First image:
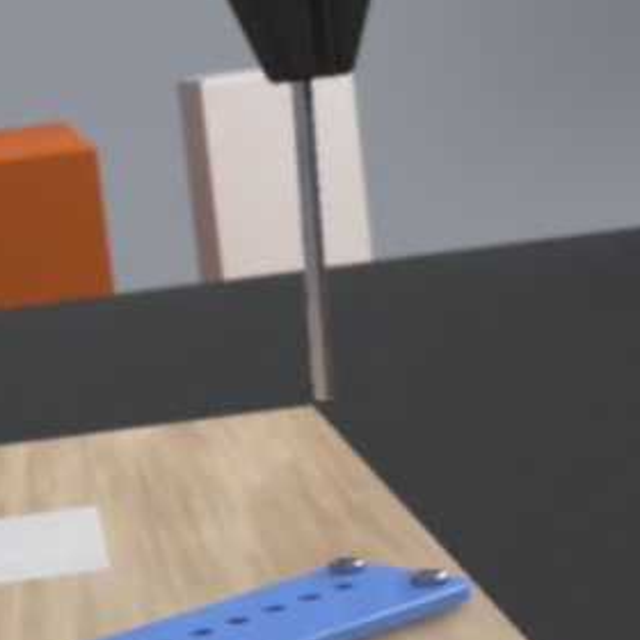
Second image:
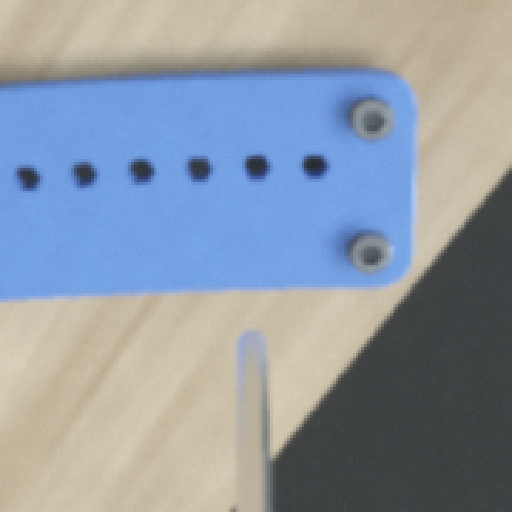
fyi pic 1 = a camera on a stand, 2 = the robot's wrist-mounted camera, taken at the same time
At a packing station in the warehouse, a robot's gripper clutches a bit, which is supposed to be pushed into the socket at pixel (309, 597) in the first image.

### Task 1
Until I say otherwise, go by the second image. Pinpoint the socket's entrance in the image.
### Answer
(256, 167)
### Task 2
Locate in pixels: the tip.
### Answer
(252, 340)
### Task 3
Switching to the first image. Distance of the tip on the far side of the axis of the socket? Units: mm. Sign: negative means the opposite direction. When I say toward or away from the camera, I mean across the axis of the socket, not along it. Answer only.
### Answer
-7.0
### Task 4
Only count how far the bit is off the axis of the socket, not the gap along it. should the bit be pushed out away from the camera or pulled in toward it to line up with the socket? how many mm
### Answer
pushed out away from the camera, 7.0 mm
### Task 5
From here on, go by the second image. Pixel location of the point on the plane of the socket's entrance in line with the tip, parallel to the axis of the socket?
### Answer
(253, 233)
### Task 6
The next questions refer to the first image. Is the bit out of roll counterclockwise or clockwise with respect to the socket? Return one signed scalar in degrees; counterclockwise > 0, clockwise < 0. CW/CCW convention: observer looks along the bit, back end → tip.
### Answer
-1.5
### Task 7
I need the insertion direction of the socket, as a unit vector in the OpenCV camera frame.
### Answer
[0.12, 0.98, 0.16]
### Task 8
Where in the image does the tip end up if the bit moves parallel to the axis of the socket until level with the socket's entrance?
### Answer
(347, 605)
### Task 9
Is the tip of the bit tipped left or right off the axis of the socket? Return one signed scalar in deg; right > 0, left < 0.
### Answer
-2.0
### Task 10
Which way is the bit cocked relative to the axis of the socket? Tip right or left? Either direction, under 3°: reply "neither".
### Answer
neither
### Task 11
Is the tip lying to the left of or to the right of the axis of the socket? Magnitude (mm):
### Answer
right, 5.3 mm
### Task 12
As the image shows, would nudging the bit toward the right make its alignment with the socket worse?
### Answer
Yes
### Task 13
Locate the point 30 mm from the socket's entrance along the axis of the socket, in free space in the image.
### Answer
(286, 397)
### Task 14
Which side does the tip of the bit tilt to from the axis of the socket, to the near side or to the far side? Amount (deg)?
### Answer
far side, 1.8°
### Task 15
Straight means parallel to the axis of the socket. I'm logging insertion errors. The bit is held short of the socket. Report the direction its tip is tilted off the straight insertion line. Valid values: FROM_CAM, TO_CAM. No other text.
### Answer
FROM_CAM
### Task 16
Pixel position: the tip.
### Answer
(324, 398)
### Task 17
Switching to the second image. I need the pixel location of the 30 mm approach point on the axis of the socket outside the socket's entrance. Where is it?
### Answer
(256, 262)
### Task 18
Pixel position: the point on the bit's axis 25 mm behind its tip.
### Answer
(253, 477)
